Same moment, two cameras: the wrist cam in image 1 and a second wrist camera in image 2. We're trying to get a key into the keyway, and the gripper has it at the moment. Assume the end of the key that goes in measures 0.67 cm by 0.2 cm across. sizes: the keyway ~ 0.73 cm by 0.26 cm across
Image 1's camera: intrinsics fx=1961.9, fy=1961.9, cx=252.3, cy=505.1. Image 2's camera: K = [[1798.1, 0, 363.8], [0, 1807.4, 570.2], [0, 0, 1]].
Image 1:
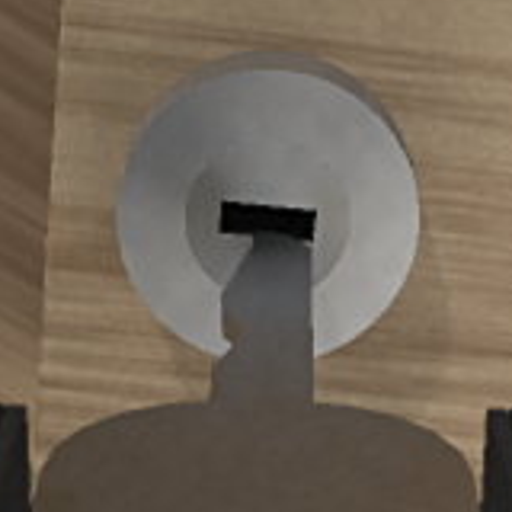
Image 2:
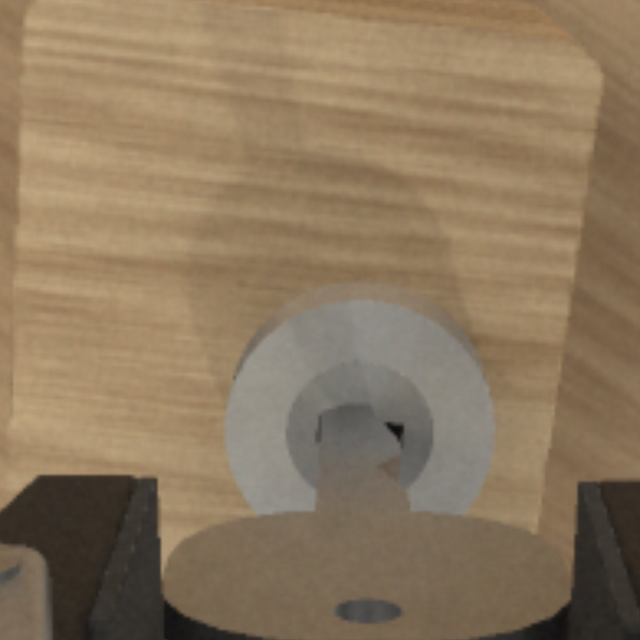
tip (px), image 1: (267, 244)
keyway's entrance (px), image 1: (267, 221)
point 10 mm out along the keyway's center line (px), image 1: (267, 260)
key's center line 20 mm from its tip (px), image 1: (263, 344)
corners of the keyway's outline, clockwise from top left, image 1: (221, 200), (317, 210), (313, 242), (218, 232)
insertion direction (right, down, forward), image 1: [0.01, -0.41, 0.91]
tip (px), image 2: (360, 414)
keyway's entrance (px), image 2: (360, 434)
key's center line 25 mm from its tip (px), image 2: (363, 498)
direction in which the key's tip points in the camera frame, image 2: [-0.01, -0.32, 0.95]
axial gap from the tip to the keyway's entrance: 0.2 mm
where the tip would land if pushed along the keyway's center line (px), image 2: (360, 413)
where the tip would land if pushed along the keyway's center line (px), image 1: (267, 244)

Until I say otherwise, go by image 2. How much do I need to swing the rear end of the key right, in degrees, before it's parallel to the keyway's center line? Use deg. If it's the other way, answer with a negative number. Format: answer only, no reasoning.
-1

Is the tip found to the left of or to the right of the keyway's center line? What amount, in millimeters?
0.0 mm

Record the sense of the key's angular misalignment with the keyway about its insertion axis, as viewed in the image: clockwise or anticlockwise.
anticlockwise

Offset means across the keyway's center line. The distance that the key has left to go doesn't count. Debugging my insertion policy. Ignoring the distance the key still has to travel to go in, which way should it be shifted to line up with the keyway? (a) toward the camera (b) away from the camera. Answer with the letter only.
b

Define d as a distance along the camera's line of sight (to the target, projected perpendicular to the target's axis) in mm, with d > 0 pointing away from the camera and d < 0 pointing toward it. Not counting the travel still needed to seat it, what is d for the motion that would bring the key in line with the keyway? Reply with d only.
1.8

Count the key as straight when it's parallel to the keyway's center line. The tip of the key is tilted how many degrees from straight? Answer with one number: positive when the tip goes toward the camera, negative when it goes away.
-3°

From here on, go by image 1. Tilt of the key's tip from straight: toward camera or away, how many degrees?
Toward, 3°

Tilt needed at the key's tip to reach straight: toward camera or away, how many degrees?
Away, 3°

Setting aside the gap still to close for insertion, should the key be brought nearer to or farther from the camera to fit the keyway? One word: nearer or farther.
nearer
